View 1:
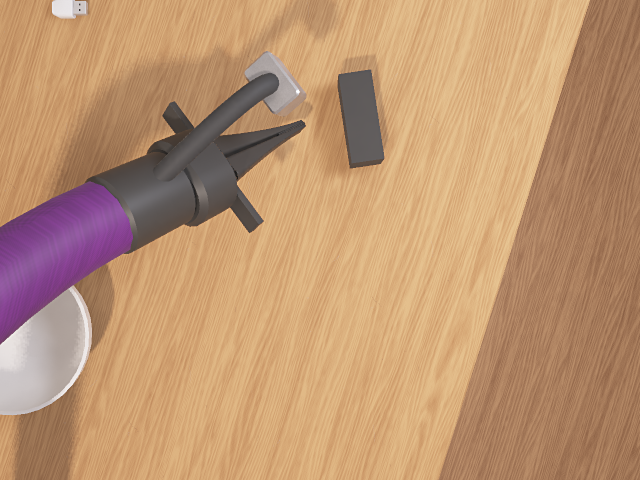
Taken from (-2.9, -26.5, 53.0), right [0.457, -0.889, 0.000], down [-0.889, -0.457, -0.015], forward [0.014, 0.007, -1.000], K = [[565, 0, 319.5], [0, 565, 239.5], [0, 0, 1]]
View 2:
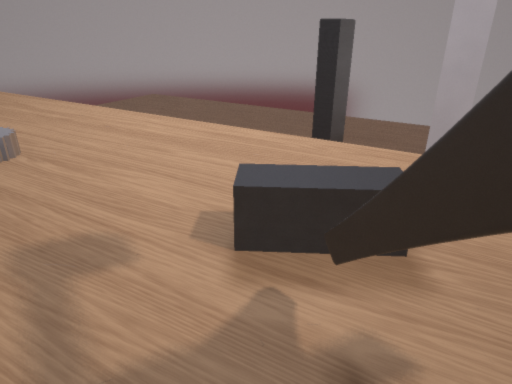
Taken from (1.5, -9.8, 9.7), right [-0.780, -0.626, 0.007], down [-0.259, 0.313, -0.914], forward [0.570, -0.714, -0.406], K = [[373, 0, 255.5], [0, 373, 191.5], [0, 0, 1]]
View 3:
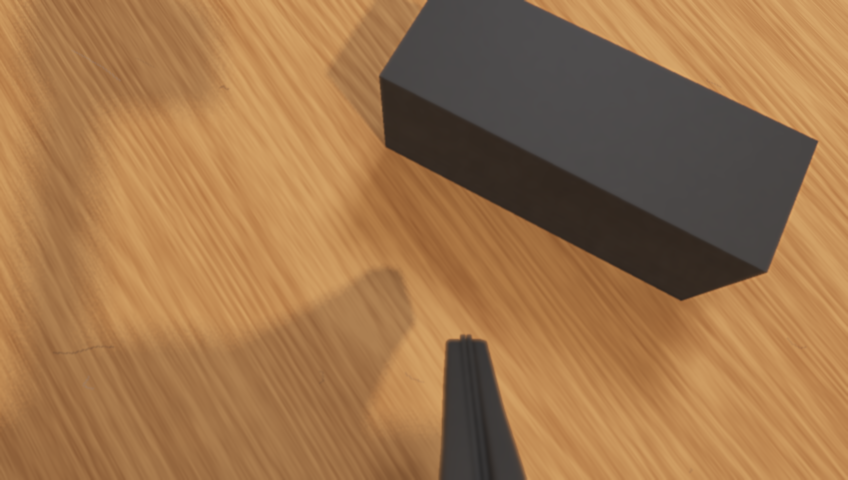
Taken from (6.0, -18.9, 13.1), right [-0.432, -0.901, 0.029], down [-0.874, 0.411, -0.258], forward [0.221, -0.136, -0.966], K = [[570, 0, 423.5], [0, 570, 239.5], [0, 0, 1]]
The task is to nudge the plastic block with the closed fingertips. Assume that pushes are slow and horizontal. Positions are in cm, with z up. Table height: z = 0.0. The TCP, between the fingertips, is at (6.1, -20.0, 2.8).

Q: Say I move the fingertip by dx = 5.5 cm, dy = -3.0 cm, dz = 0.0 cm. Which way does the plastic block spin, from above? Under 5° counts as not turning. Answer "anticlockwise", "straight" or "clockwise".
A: clockwise

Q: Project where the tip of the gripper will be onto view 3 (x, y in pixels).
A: (472, 48)

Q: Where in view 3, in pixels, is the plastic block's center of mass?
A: (573, 144)

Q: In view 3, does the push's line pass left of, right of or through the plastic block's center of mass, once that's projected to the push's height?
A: Left of it

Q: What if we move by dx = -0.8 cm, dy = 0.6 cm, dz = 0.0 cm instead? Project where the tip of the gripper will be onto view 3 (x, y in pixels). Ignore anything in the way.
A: (453, 418)
